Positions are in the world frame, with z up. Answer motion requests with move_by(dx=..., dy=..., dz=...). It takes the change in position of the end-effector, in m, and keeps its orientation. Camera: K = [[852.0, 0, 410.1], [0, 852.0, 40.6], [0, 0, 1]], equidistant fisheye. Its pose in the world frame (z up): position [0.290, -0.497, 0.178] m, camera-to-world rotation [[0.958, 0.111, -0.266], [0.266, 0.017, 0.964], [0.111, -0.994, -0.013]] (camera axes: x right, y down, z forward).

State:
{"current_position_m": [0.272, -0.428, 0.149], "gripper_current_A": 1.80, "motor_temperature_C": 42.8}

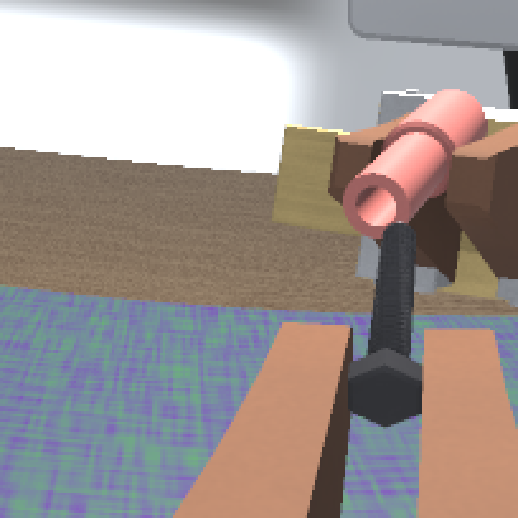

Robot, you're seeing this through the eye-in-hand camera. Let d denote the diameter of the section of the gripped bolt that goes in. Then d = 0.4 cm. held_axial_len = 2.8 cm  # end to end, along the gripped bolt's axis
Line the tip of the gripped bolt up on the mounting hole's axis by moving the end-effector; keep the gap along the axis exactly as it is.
move_by(dx=-0.005, dy=0.000, dz=0.000)
